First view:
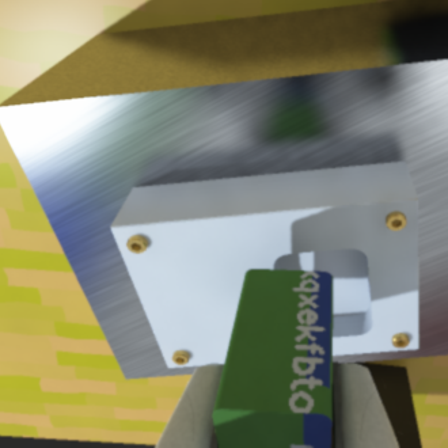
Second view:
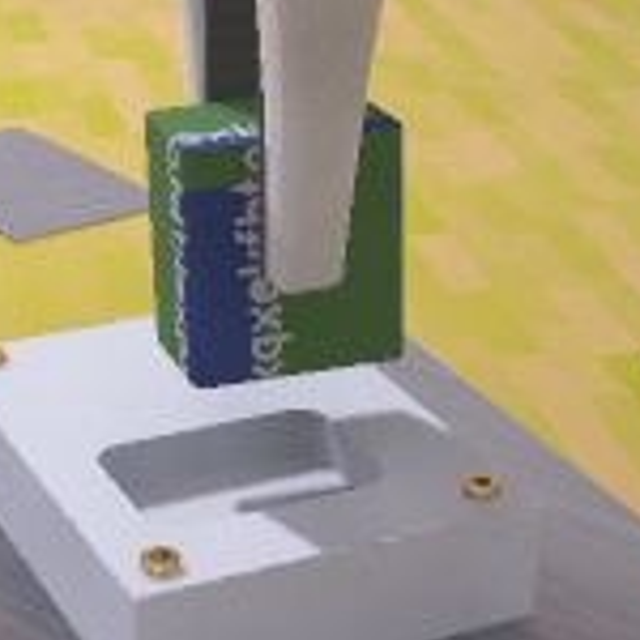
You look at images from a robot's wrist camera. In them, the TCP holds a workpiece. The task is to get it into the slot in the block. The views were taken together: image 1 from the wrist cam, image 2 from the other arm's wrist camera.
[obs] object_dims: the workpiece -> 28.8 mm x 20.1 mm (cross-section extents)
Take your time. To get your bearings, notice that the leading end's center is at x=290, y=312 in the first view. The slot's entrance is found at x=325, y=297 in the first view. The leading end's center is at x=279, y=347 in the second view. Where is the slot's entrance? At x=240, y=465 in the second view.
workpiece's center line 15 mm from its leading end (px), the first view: x=283, y=372
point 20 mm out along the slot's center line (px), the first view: x=327, y=366
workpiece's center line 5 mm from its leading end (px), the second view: x=277, y=312
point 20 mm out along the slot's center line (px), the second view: x=239, y=323
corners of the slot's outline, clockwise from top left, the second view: x=87, y=450, x=313, y=404, x=397, y=479, x=157, y=533
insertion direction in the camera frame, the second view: [-0.02, 0.89, 0.46]
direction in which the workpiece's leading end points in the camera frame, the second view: [0.01, 0.91, 0.42]
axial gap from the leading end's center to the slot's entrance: 11.8 mm
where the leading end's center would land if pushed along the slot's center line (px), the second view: x=278, y=427
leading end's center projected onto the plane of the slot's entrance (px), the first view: x=292, y=275
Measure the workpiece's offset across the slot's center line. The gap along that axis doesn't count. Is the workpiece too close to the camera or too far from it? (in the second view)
Too far
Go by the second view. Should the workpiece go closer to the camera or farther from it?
Closer
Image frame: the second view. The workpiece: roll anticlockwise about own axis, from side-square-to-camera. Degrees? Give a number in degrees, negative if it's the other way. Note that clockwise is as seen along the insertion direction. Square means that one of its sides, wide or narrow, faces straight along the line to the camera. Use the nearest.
18
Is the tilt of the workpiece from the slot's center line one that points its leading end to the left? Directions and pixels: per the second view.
no
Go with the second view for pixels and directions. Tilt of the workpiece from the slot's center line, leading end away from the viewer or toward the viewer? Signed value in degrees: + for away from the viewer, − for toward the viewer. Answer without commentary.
-3
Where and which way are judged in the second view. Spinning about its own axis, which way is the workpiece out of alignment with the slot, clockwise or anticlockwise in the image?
It's out clockwise.
